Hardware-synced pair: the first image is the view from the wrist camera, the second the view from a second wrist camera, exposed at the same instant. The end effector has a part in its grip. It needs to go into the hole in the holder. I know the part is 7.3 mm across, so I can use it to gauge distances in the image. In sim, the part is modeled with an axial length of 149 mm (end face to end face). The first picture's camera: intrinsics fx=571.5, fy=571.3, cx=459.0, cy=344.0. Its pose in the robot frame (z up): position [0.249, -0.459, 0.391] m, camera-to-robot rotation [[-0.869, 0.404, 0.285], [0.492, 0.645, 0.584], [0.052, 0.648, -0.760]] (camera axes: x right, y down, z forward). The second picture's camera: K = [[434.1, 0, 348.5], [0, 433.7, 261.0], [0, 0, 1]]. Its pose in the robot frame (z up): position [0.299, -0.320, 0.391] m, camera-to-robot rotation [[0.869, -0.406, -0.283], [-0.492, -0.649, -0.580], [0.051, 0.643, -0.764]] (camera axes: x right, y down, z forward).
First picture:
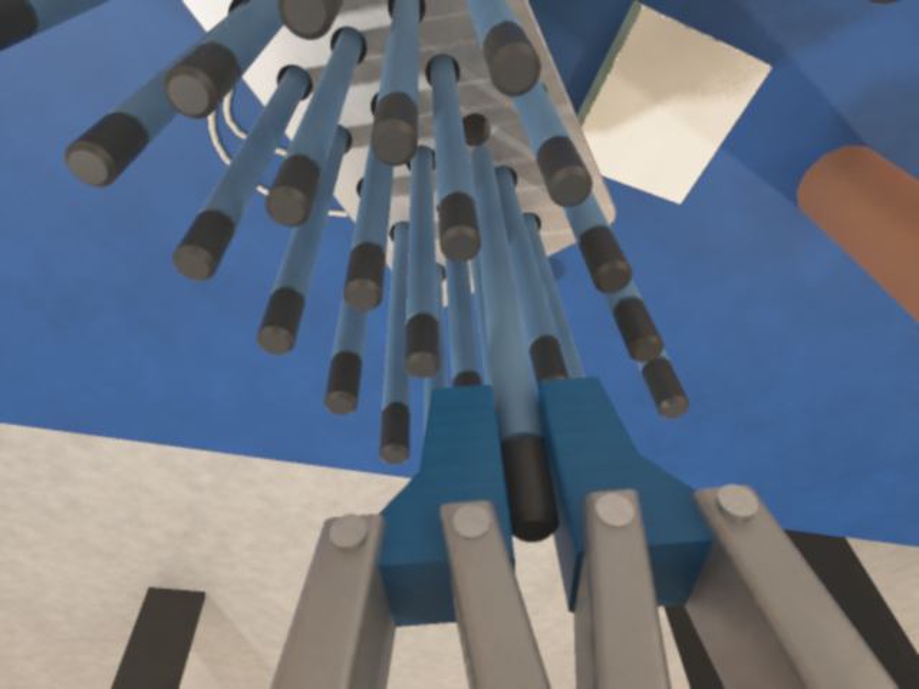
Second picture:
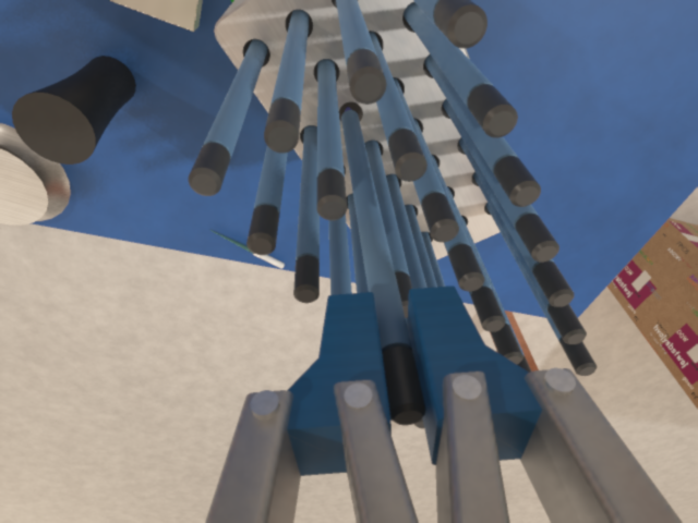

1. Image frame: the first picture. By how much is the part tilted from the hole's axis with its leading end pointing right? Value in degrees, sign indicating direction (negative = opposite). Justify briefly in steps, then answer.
Leading end at [478, 142]
50 mm back along its center line: [488, 208]
If it were straight, that would be at [492, 212]
The difference has a component of 4.0 px left
At about 3.7 px/mm, that's 4.0 / 3.7 = 1.1 mm
Its rear end leans asin(1.1 / 50) = 1° that way, so its leading end points right
Final answer: +1
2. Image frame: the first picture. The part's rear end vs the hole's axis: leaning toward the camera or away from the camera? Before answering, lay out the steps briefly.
If it were straight, the part would be seen about 22° from end-on
It's seen about 20° from end-on
Its rear end leans 22 - 20 = 2° toward the camera, so its leading end points away from the camera
Final answer: Toward
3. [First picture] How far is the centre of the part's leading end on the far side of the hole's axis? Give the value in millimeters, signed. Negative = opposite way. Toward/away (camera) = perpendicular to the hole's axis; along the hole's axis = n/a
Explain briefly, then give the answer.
The first picture: leading end at [478, 142], hole at [474, 130]
The second picture: leading end at [347, 106], hole at [350, 114]
Let g be the gap along the axis, d the offset away from the first picture's camera, and s the offset to the right in the first picture
s ≈ 0.6 mm
In the first picture it looks 4.2 mm out along the axis: 0.35 g + 0.94 d = 4.2
In the second picture it looks -3.2 mm out along the axis: 0.37 g - 0.93 d + 0.07 s = -3.2
Solving: g = 1.3 mm, d = 4.0 mm
Final answer: +4.0
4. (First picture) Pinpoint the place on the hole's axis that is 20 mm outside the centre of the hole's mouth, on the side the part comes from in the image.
[479, 153]
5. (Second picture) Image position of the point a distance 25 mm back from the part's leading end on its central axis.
[352, 131]
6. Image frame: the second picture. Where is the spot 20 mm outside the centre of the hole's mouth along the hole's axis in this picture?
[353, 132]
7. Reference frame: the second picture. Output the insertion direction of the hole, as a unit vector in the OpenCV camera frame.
[-0.05, -0.64, 0.76]
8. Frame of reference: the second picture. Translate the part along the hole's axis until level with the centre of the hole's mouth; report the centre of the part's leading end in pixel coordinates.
[347, 105]
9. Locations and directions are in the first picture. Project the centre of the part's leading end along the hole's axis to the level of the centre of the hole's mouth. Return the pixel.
[478, 141]
